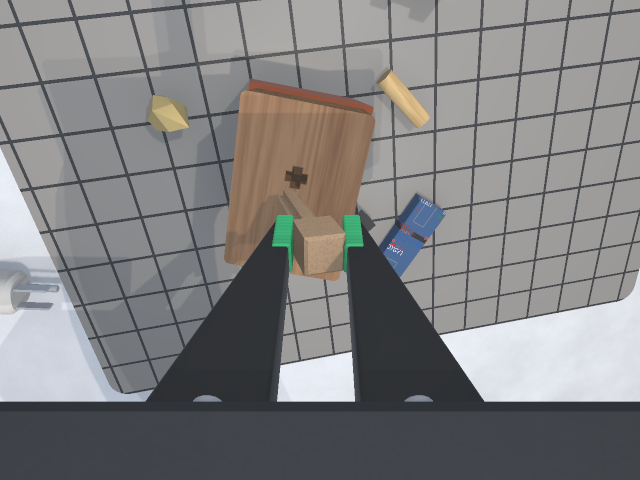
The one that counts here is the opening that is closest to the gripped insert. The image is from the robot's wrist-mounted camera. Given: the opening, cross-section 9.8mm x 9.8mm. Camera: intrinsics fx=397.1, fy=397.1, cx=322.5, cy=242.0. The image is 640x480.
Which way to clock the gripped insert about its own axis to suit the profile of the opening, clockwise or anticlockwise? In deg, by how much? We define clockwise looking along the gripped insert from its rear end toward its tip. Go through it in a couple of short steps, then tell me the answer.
Across its tip, its midline runs from [277, 200] to [298, 198]
Matched to the opening, that would run from [277, 198] to [298, 200]
So it's rolled about 11° anticlockwise
=> Clockwise, 11 degrees

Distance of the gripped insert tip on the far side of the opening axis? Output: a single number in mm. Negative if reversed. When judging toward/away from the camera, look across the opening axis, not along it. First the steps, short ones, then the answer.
Tip at [288, 199], opening at [296, 178]
Gap along the axis ≈ 12.6 mm
Pushed straight in, it lands at [290, 191]
Its miss has a component of 14.5 px further from the camera
Scale that way ≈ 2.14 px/mm
Offset = 14.5 / 2.14 = 6.8 mm
=> 6.8

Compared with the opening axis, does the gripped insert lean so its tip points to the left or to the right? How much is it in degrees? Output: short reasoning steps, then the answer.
Tip at [288, 199]
50 mm back along its center line: [321, 249]
If it were straight, that would be at [274, 247]
The difference has a component of 45.9 px to the right
At about 3.18 px/mm, that's 45.9 / 3.18 = 14.4 mm
Its rear end leans asin(14.4 / 50) = 17° that way, so its tip points to the left
=> Left, 17 degrees
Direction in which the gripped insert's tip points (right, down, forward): [-0.29, -0.41, 0.86]
